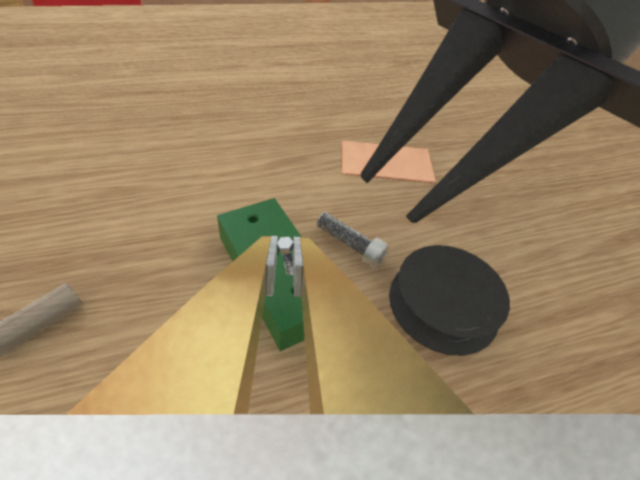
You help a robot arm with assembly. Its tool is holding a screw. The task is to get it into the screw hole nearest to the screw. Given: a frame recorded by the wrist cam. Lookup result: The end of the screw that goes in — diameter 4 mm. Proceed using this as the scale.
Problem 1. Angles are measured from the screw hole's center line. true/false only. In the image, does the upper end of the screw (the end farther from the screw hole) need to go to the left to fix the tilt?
false
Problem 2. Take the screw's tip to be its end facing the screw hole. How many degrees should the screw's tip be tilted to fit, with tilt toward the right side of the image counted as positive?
-8°
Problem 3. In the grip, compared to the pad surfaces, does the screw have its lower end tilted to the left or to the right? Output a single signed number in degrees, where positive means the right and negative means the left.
9
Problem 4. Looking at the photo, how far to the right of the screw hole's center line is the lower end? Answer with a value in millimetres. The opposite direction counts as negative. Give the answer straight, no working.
-3.3
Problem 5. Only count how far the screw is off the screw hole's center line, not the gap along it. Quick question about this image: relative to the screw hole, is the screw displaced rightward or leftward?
It's displaced leftward.
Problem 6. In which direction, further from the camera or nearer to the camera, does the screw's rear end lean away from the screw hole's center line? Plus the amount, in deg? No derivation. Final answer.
nearer, 3°
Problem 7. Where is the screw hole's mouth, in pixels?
(297, 289)
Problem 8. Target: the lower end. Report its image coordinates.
(290, 271)
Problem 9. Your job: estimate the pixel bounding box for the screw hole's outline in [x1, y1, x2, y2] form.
[291, 285, 302, 294]
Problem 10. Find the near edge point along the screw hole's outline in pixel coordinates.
(296, 294)
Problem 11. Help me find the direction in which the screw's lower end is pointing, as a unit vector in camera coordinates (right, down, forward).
[0.06, 0.63, 0.77]
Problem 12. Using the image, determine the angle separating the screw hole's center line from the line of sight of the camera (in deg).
35°
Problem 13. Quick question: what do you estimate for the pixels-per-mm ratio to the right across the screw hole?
2.2
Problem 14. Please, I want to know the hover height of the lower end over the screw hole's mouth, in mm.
13.3 mm
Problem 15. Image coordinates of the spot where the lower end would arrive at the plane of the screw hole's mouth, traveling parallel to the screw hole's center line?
(289, 289)
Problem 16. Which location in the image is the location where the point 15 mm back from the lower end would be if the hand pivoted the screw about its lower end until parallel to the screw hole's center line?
(292, 249)
